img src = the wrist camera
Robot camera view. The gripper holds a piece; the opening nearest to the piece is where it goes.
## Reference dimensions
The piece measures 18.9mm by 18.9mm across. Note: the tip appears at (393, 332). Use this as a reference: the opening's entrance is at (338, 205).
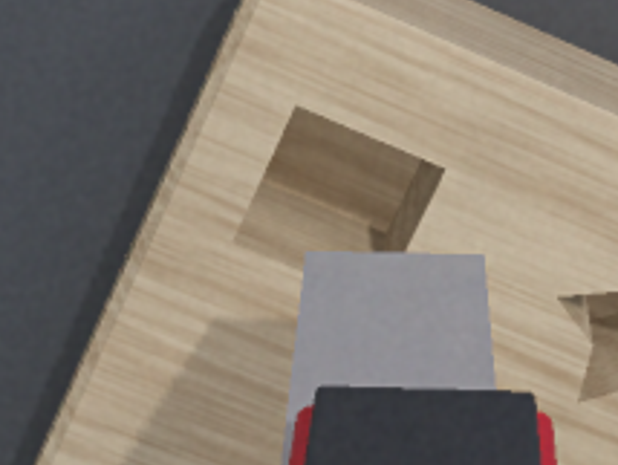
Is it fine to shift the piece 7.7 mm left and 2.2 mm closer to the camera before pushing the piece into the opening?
Not yet. Turn the piece 23 deg clockwise, as seen from its rear end. Then make that move, and guide it straight in.

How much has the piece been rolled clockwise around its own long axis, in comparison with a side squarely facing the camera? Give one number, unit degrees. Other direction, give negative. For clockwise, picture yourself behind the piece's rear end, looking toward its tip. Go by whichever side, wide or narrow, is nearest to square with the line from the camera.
+1

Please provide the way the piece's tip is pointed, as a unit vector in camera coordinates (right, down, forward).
[-0.04, -0.34, 0.94]

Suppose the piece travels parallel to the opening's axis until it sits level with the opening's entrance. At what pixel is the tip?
(400, 229)

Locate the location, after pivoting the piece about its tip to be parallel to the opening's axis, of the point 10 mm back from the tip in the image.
(390, 377)
